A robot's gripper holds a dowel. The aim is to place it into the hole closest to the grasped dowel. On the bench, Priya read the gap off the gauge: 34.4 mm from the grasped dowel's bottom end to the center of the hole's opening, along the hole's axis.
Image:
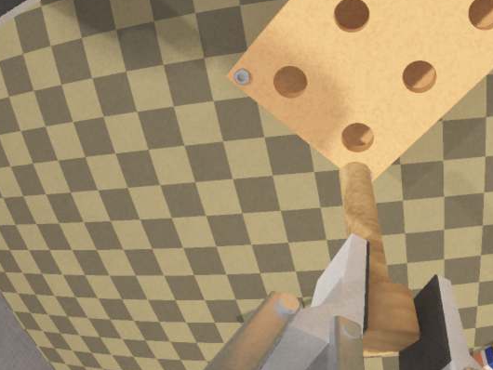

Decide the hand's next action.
Tilt the dowel's rear end 8° left and 20° toward the camera, pivoting on its leading end. Move the dowel 1.2 mm right and 3.4 mm away from the camera. Then push it straight in.
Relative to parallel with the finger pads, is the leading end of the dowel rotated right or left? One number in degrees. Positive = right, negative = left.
-19
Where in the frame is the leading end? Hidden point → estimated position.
(353, 168)
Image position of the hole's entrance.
(357, 137)
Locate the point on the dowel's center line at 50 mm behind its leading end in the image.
(372, 291)
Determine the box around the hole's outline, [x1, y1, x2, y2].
[341, 122, 373, 152]
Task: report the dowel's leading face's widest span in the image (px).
22 px
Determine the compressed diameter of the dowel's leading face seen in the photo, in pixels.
14 px
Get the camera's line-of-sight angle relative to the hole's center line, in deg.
25°
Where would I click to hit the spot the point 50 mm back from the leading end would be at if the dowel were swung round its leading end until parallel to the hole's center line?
(351, 256)
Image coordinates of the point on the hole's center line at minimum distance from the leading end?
(356, 177)
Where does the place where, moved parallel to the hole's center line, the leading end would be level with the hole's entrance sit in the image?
(355, 130)
